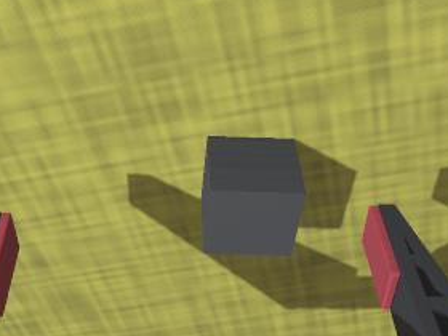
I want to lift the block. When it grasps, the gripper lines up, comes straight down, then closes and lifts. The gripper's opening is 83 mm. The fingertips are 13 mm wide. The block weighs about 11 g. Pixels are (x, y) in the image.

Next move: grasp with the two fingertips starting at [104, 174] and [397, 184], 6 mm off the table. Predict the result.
It's held firmly, and lifts cleanly.
